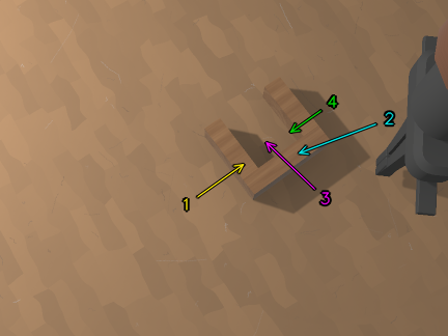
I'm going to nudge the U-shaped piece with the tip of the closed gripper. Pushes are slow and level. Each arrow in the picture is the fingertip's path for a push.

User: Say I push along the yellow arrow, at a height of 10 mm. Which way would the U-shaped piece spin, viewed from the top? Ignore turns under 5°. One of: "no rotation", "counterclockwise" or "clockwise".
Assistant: no rotation
